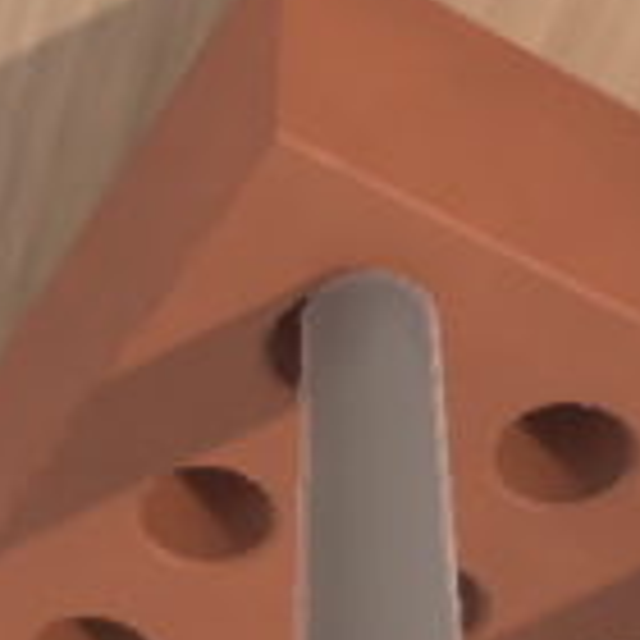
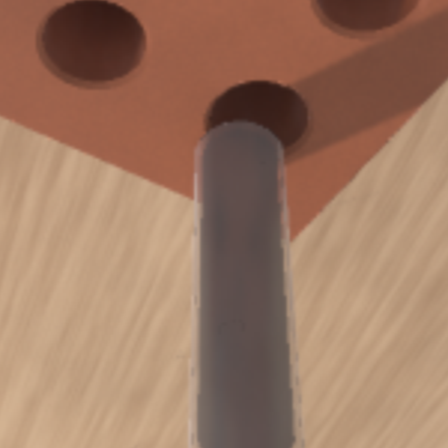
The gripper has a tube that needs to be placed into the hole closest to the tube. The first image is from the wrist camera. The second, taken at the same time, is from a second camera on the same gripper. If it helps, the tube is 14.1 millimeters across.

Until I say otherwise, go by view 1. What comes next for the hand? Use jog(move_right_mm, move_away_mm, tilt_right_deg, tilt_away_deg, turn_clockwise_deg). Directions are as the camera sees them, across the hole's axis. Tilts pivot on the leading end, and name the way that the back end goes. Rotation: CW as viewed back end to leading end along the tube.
jog(-3.2, 5.7, 0, -2, 0)
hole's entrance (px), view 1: [340, 354]
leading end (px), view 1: [369, 316]
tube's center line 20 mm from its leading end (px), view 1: [373, 453]
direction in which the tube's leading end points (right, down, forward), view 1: [0.01, -0.59, 0.80]
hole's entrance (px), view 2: [259, 122]
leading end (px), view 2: [239, 151]
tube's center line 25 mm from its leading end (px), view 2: [242, 267]
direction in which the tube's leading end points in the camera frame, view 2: [0.01, -0.59, 0.80]
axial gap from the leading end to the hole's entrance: 0.5 mm
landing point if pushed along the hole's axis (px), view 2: [239, 149]
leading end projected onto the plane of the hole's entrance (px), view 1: [369, 313]
